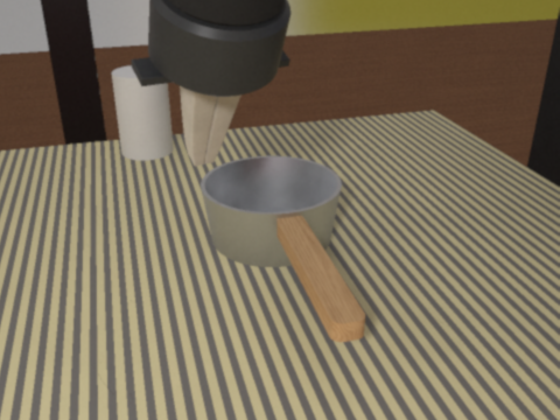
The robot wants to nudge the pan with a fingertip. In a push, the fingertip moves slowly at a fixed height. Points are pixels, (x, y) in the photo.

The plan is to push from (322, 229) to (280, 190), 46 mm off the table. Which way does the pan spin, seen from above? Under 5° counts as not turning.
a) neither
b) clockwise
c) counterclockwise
c
